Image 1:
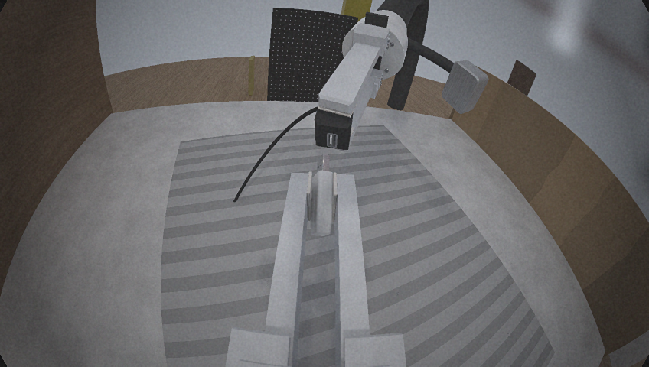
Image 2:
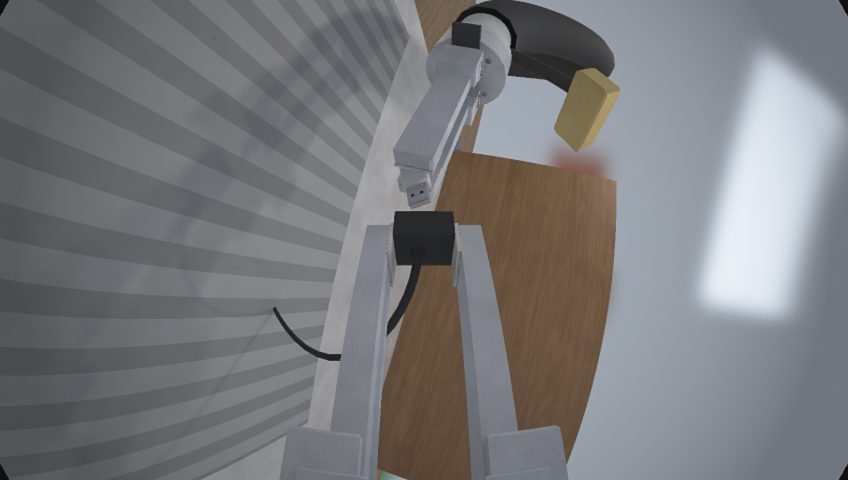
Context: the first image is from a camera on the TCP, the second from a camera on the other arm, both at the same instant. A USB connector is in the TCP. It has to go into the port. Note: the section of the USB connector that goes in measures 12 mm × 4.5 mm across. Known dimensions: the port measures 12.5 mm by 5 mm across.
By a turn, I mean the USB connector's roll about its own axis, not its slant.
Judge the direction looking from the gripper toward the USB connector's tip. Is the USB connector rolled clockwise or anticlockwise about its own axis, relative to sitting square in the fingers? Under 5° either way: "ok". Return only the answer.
clockwise
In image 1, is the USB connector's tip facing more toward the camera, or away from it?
away
